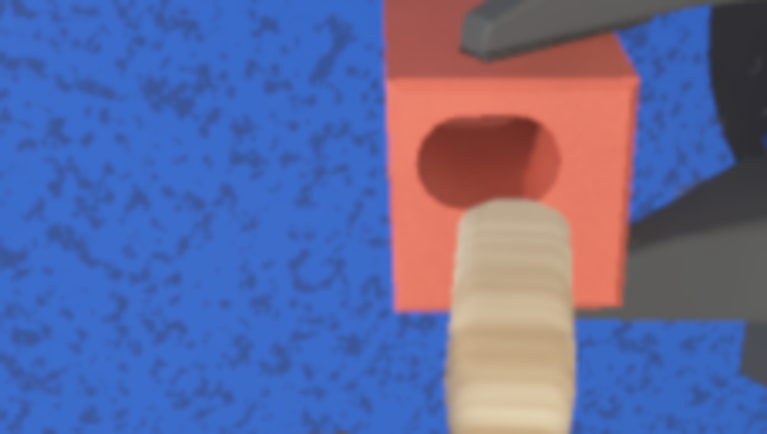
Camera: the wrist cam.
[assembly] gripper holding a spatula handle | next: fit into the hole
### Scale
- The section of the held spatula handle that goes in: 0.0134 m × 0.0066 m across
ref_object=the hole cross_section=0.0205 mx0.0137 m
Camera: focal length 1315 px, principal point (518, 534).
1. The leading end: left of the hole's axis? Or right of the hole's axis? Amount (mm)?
Right, 1.8 mm
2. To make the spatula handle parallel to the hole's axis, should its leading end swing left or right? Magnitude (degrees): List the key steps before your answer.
Leading end at (515, 215)
30 mm back along its center line: (511, 352)
If it were straight, that would be at (542, 331)
The difference has a component of 35.6 px left
At about 9.58 px/mm, that's 35.6 / 9.58 = 3.7 mm
Its rear end leans asin(3.7 / 30) = 7° that way, so its leading end points right
=> Left, 7°
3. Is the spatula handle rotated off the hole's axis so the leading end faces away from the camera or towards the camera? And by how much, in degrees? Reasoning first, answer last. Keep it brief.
Leading end at (515, 215)
30 mm back along its center line: (511, 352)
If it were straight, that would be at (542, 331)
The difference has a component of 15.3 px away from the camera
At about 8.47 px/mm, that's 15.3 / 8.47 = 1.8 mm
Its rear end leans asin(1.8 / 30) = 3° that way, so its leading end points towards the camera
=> Towards, 3°
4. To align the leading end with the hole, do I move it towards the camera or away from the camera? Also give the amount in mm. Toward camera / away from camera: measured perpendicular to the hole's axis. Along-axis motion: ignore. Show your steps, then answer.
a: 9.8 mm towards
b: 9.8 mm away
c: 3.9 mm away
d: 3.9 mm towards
Leading end at (515, 215), hole at (489, 163)
Gap along the axis ≈ 28.3 mm
Pushed straight in, it lands at (495, 134)
Its miss has a component of 27.1 px towards the camera
Scale that way ≈ 6.95 px/mm
Offset = 27.1 / 6.95 = 3.9 mm
=> c
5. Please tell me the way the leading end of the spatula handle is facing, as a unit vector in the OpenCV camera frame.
[0.01, -0.66, 0.75]
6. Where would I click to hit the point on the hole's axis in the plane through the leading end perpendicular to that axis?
(507, 247)
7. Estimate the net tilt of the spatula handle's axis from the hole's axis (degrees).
8°
